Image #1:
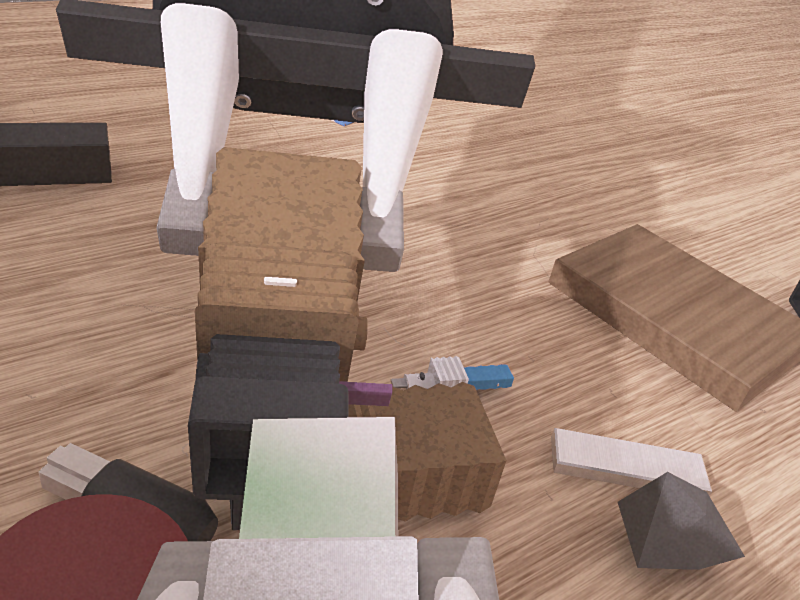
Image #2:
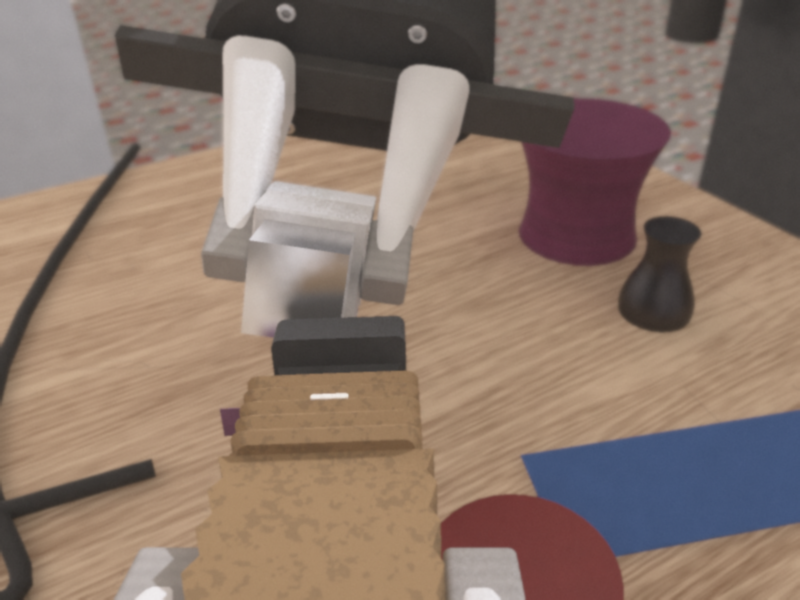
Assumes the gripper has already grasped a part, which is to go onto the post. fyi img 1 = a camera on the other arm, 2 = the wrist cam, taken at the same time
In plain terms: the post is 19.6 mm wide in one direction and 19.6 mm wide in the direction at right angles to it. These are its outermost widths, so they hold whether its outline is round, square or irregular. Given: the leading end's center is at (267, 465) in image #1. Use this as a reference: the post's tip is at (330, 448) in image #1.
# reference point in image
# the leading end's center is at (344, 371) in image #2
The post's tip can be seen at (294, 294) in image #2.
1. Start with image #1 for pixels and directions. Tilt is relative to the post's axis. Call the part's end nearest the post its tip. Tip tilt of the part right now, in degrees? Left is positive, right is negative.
-2°
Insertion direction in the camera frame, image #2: [0.01, -0.33, 0.94]
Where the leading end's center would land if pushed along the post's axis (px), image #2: (345, 364)
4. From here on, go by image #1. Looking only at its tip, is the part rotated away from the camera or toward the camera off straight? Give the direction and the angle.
Toward the camera, 7°
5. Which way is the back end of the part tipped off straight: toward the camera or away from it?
The back end is tipped away from the camera.
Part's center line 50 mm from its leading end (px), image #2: (326, 560)
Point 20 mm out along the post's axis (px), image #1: (336, 336)
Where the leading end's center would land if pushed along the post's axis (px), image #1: (265, 485)
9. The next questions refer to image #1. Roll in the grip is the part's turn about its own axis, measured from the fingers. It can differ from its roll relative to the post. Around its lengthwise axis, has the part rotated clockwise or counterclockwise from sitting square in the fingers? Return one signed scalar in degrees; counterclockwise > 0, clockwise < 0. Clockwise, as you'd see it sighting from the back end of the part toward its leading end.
1
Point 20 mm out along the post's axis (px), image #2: (277, 332)
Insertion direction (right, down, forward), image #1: [0.01, 0.81, -0.59]
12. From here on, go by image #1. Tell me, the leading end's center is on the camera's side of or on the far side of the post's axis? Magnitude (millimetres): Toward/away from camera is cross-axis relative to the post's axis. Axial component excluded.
Far side, 15 mm
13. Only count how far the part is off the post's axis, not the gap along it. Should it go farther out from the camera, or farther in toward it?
Farther in toward the camera, 15 mm.
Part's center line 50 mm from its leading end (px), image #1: (282, 257)
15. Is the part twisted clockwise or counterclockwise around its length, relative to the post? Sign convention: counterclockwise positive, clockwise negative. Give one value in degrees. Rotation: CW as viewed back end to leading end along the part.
11
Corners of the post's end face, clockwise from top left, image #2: (249, 240), (349, 255), (337, 346), (241, 333)
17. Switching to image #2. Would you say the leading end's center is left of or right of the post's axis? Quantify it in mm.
Right, 14 mm
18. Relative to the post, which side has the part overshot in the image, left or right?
Right
